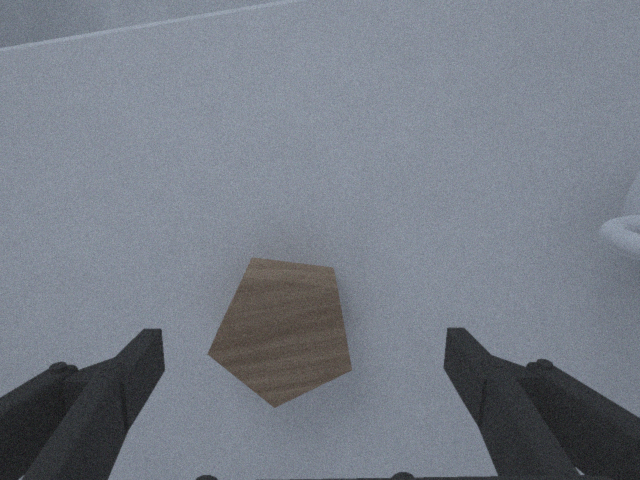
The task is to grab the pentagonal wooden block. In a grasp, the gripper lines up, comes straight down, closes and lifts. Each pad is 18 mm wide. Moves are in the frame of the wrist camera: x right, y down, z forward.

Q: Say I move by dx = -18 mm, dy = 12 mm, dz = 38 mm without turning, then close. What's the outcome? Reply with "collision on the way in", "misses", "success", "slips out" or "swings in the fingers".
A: misses

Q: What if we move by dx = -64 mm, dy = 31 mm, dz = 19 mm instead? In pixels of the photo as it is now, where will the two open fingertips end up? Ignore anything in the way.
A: [26, 413] and [281, 410]

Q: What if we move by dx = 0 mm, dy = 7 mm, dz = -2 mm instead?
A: [161, 369] and [446, 367]

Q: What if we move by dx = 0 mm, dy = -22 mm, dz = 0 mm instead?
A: [163, 292] and [445, 292]

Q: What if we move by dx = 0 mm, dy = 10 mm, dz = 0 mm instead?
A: [163, 377] and [445, 375]

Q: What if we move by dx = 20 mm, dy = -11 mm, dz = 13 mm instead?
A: [223, 315] and [484, 314]

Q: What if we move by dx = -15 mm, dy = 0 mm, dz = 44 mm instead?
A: [164, 326] and [387, 325]
